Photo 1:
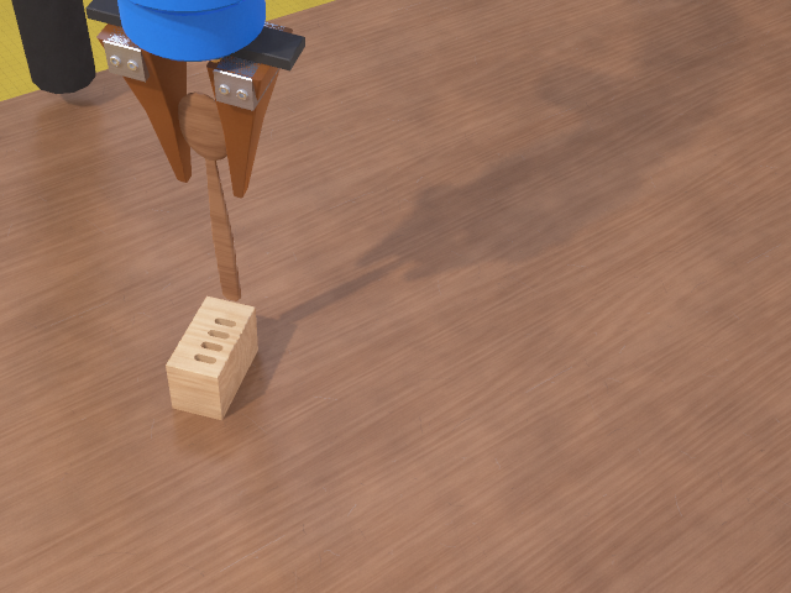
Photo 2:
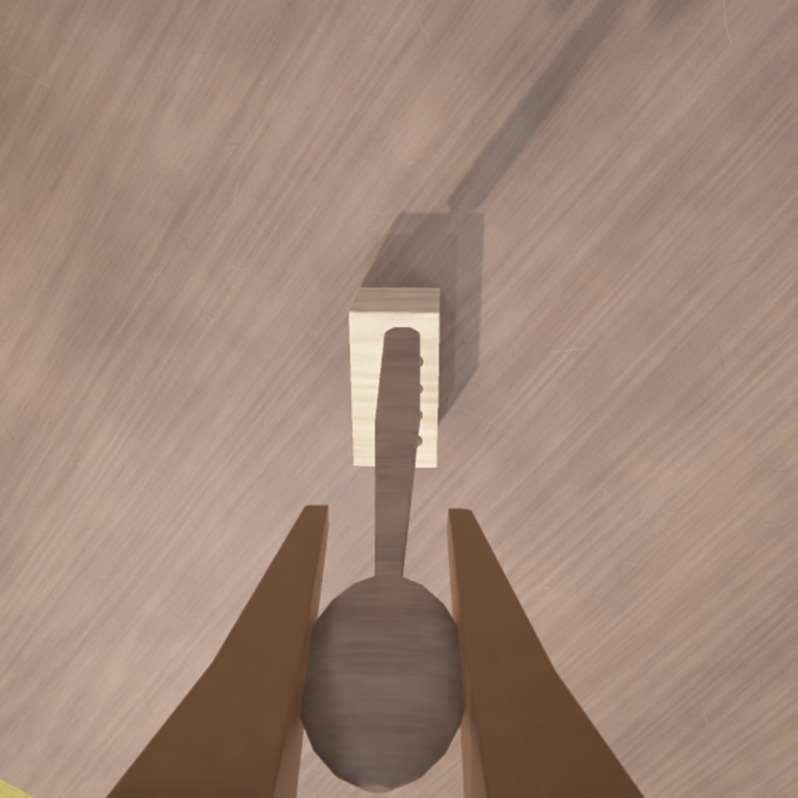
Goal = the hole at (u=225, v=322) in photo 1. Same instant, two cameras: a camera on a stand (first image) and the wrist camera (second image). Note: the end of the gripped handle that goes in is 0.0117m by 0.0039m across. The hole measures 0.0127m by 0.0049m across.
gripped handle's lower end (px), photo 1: [232, 298]
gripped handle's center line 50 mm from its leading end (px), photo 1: [223, 242]
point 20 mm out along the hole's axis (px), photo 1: [223, 297]
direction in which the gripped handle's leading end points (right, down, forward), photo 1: [-0.04, 0.60, 0.80]
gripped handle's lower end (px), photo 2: [402, 330]
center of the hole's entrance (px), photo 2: [404, 361]
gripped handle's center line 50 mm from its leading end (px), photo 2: [398, 409]
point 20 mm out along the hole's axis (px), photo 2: [401, 381]
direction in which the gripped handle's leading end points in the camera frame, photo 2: [0.03, -0.50, 0.86]
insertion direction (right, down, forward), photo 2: [0.05, -0.36, 0.93]
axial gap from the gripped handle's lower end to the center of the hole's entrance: 6.8 mm
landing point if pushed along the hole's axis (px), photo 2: [403, 324]
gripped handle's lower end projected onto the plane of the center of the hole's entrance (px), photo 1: [233, 307]
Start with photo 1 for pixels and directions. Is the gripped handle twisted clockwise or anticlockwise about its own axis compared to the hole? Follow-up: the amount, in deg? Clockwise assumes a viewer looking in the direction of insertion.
clockwise, 1°
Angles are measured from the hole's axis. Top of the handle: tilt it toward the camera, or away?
Away
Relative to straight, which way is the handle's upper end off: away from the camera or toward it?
Its upper end is off toward the camera.
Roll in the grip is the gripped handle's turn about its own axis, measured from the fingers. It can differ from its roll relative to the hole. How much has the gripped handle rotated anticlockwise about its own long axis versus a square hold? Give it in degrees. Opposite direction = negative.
1
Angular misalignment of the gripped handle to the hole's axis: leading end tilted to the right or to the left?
right
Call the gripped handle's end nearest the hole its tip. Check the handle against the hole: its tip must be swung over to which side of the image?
Left
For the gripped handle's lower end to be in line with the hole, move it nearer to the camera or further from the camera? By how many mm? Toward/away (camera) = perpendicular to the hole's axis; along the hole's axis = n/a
nearer, 11.8 mm
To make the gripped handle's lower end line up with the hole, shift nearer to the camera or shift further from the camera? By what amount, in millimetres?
nearer, 11.8 mm
